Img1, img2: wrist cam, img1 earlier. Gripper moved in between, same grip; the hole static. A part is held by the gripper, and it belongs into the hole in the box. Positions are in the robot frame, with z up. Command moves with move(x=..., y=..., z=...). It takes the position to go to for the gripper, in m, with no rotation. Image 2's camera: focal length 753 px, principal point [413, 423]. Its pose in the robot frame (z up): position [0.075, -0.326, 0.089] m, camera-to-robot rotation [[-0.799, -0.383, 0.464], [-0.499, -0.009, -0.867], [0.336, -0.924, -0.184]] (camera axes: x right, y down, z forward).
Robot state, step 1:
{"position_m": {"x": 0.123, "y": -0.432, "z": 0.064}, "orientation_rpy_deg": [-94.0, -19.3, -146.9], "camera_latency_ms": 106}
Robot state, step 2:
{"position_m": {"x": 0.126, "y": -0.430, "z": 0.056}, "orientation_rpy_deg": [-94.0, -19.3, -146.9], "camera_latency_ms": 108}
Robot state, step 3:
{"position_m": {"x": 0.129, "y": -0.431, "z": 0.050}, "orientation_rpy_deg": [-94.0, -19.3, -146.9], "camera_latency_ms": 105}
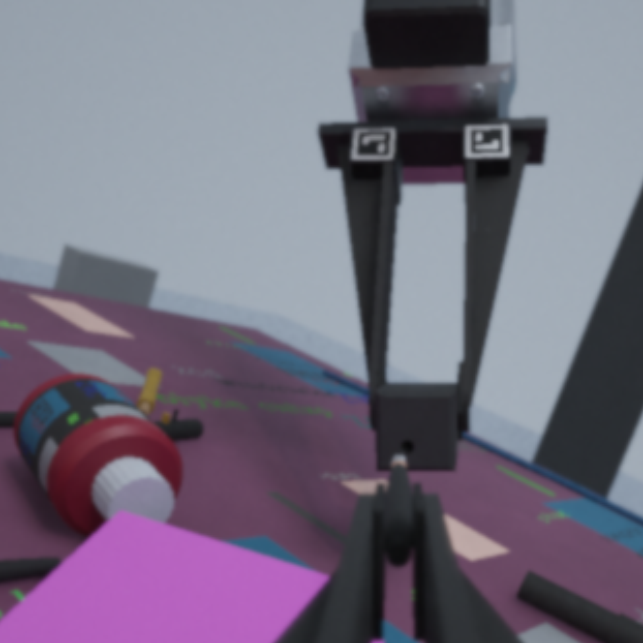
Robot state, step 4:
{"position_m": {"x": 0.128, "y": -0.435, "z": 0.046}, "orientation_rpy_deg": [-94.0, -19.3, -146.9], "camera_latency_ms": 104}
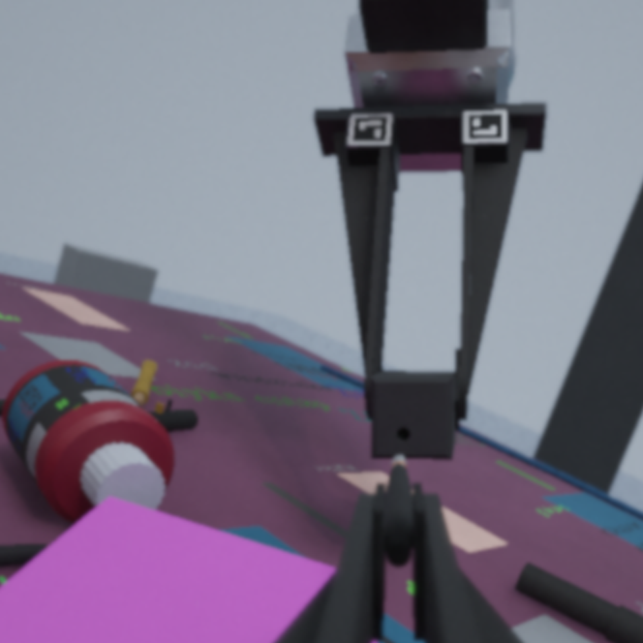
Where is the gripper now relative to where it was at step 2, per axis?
{"x": 0.002, "y": -0.005, "z": -0.010}

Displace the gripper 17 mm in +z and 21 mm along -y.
move(x=0.128, y=-0.456, z=0.063)
